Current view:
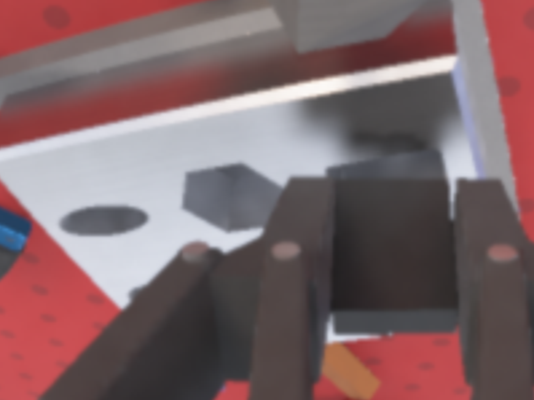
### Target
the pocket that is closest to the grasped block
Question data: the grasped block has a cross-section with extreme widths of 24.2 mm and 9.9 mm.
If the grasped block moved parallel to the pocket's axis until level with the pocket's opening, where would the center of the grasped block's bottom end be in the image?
[392, 169]
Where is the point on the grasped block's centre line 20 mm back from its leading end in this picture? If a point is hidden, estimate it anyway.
[393, 270]
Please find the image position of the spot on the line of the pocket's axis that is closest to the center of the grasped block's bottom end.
[387, 198]
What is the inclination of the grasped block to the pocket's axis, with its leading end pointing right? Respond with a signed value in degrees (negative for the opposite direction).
0
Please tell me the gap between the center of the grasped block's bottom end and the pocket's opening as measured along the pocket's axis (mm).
7 mm
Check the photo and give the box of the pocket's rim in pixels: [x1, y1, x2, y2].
[322, 147, 450, 200]
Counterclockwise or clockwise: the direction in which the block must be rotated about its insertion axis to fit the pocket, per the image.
counterclockwise
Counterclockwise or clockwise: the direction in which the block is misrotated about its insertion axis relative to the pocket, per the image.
clockwise
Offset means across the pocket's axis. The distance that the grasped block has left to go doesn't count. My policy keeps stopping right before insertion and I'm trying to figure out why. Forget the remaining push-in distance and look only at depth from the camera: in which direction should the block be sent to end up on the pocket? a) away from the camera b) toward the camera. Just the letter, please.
a
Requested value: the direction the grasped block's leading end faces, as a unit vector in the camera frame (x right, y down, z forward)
[-0.01, -0.76, 0.64]
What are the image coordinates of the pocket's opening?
[387, 175]
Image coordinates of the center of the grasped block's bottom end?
[392, 192]
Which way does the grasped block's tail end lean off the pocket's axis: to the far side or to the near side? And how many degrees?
0°
